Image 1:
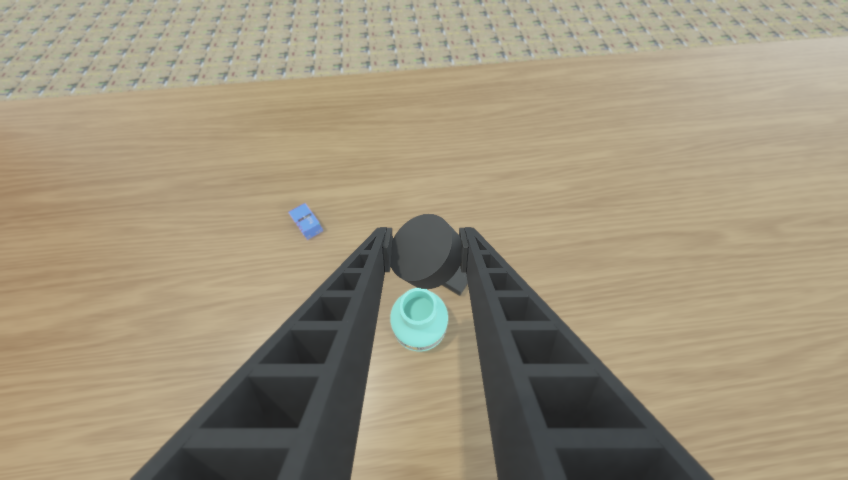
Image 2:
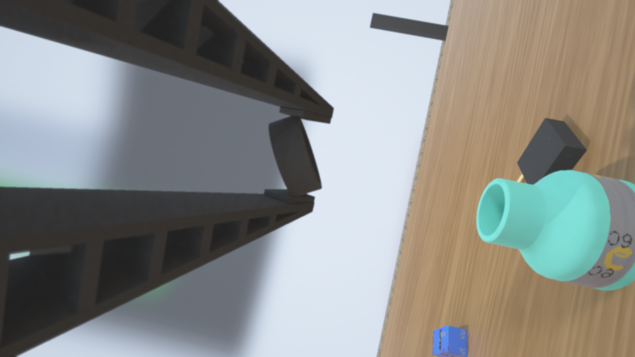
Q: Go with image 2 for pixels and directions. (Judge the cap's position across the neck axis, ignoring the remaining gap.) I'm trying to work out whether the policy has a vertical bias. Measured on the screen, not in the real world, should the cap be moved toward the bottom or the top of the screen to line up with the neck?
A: Bottom
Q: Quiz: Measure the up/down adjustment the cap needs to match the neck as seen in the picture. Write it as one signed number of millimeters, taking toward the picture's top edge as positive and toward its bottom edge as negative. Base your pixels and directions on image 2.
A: -7.6 mm
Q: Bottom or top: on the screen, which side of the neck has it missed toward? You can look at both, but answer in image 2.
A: top
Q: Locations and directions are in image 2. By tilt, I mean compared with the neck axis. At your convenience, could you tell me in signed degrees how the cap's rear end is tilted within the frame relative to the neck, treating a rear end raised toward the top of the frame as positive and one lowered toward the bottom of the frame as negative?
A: -29°
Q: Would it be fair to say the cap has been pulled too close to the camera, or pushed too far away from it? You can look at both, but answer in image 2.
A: pulled
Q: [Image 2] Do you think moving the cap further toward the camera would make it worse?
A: Yes
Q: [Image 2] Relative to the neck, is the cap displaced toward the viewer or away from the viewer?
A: Toward the viewer
